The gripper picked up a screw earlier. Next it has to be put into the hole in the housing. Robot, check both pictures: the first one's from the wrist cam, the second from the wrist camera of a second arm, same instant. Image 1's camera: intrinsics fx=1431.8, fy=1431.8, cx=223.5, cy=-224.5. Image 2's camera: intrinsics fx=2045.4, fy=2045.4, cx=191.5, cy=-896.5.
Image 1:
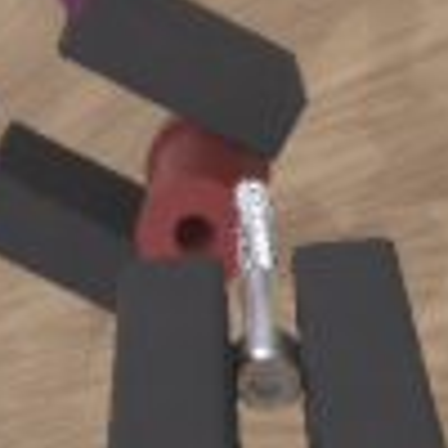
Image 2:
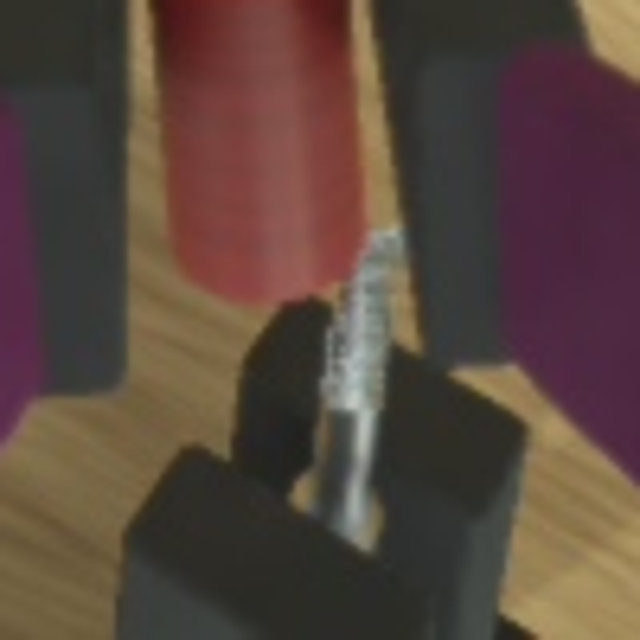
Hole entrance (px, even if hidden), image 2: (267, 230)
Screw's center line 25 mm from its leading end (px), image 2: (338, 488)

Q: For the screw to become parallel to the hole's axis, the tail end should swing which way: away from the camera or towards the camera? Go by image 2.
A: Towards
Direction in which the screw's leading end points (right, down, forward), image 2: [0.08, -0.94, -0.32]
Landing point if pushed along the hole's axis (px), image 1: (252, 191)

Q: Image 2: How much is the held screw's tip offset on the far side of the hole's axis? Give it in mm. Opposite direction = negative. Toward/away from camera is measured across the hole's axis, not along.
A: +3.4

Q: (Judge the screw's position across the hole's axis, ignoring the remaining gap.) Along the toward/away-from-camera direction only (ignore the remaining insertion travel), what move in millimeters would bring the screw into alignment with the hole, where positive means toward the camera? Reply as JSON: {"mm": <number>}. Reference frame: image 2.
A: {"mm": 3.4}
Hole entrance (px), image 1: (194, 235)
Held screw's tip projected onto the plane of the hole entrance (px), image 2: (377, 186)
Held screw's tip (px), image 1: (252, 196)
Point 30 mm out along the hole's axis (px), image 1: (168, 355)

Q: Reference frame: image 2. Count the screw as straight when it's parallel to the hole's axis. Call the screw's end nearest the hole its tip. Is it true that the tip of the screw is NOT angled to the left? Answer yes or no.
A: yes

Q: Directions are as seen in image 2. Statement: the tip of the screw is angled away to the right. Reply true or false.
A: true
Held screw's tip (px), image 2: (379, 206)
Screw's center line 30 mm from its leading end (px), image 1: (268, 379)
